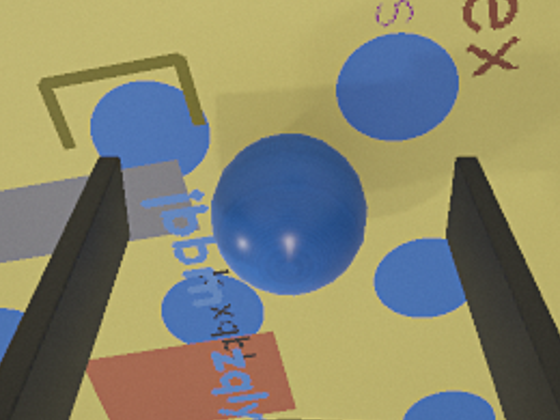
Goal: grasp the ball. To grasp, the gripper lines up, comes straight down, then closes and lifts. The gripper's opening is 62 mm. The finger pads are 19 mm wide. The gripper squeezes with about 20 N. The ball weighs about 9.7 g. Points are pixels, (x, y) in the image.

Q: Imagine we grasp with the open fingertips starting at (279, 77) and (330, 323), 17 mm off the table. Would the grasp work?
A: Yes.
